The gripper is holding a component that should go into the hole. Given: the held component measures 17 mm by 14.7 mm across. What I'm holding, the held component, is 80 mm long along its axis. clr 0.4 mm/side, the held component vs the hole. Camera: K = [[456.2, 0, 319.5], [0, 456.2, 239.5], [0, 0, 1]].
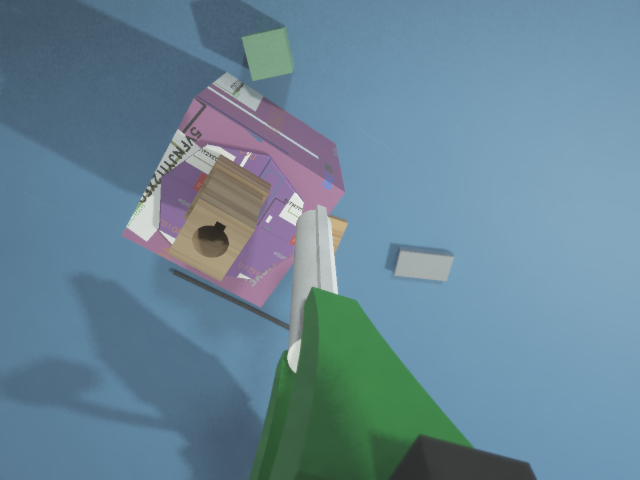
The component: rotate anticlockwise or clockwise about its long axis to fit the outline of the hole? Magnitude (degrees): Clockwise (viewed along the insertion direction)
13 deg clockwise

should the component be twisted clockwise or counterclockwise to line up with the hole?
clockwise

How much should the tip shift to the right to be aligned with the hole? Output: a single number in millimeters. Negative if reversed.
-41

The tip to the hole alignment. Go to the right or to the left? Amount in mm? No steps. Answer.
41 mm left

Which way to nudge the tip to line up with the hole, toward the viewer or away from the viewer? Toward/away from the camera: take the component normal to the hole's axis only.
away

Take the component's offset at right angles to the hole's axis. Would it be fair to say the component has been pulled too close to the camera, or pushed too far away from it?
pulled
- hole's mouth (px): (210, 241)
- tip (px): (313, 226)
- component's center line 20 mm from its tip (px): (313, 248)
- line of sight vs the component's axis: 25 deg
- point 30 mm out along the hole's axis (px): (194, 279)
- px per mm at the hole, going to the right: 2.4
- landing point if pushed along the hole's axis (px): (313, 224)
